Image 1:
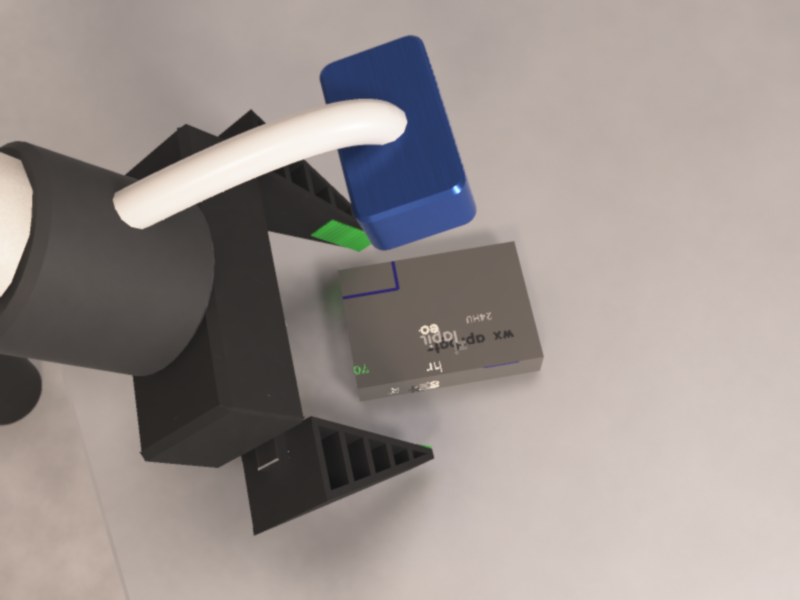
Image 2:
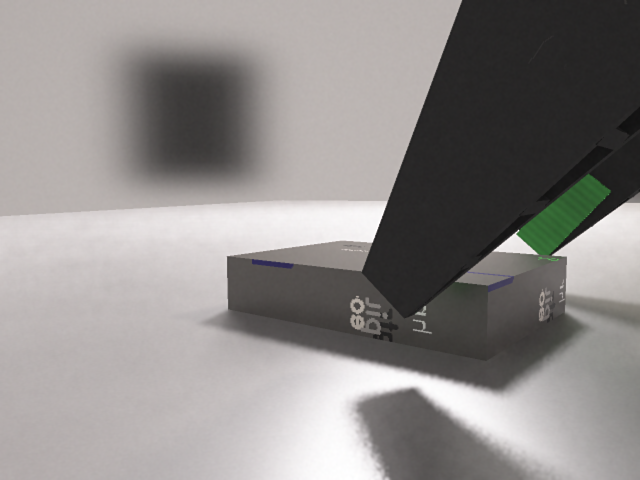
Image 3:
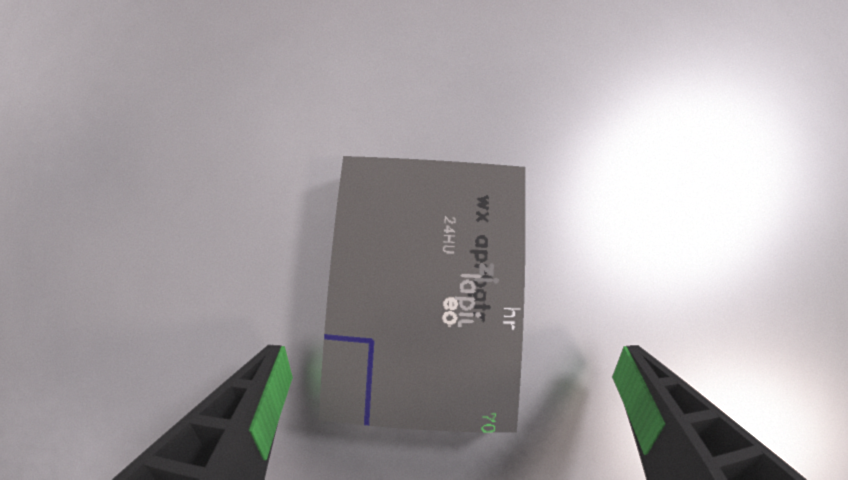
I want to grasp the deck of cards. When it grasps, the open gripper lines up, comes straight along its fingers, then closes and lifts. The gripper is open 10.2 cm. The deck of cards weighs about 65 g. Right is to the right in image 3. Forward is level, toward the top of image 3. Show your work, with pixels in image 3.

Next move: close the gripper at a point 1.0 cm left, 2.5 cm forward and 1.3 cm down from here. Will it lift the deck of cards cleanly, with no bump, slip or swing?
Open fingertips: (275, 285) and (572, 288)
Their height above the table: 0.2 cm
Way in: a finger hits the table at (581, 309).
Answer: No.
